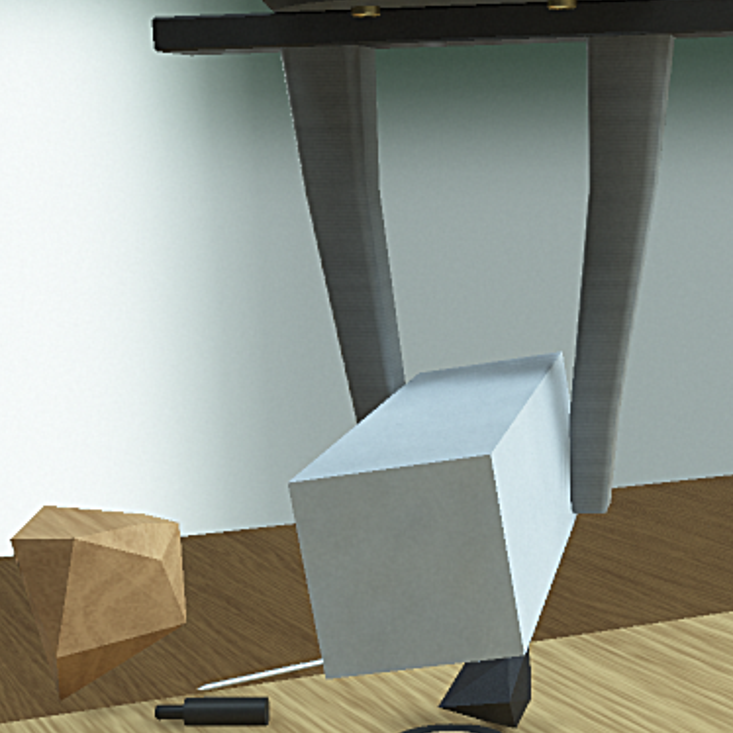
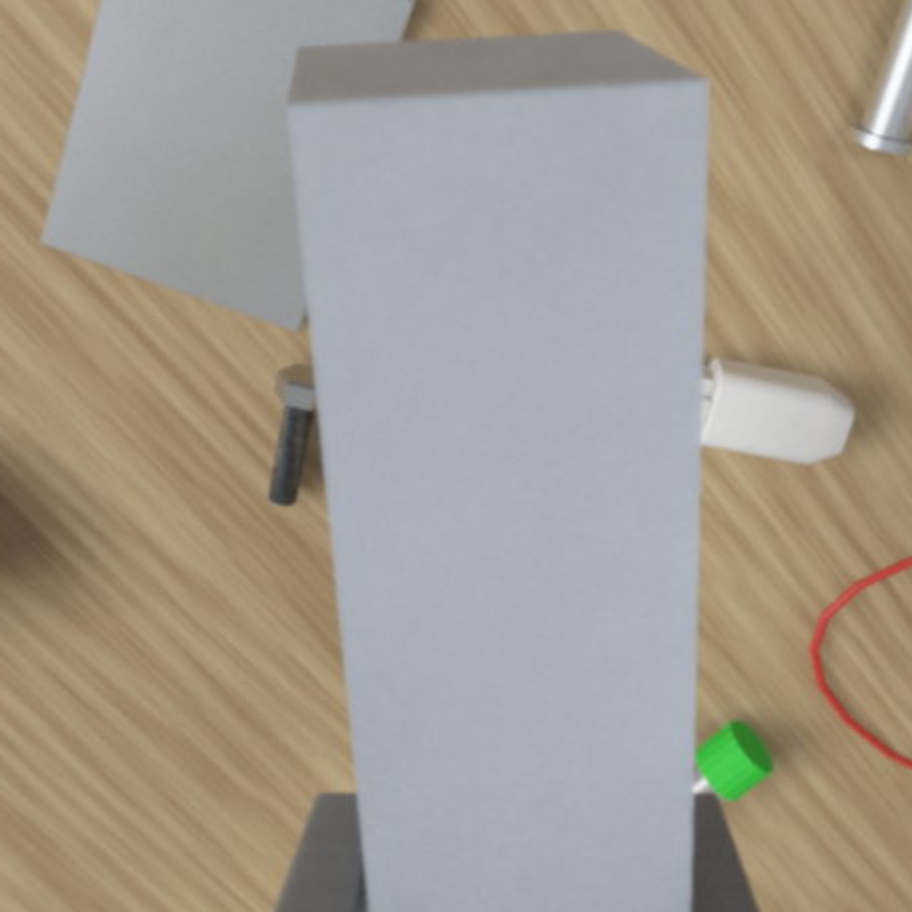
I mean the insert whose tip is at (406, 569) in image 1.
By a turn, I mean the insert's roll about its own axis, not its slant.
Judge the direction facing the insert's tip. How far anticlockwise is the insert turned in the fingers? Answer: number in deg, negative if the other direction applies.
8

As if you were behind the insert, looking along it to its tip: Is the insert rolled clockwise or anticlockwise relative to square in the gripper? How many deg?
clockwise, 8°

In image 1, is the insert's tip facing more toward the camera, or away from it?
toward

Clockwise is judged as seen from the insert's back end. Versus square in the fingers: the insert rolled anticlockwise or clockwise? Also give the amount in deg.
clockwise, 8°
